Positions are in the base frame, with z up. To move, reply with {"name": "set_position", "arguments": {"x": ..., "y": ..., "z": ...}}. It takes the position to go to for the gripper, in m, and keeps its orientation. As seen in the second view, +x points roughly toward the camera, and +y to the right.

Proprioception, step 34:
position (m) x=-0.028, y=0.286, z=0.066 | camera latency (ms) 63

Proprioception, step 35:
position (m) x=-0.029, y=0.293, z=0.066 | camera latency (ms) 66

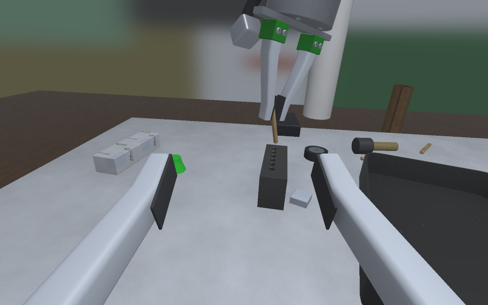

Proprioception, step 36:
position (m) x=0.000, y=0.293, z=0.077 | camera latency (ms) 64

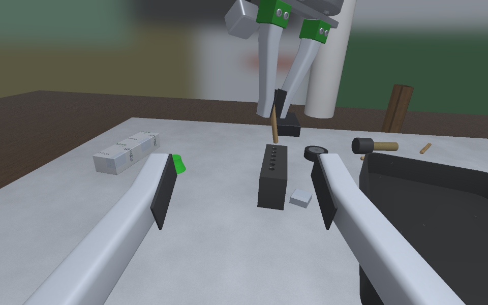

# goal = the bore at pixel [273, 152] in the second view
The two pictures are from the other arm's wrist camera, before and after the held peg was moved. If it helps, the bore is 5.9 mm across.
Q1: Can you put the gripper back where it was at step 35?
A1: {"name": "set_position", "arguments": {"x": -0.029, "y": 0.293, "z": 0.066}}
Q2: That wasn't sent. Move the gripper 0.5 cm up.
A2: {"name": "set_position", "arguments": {"x": 0.000, "y": 0.293, "z": 0.082}}
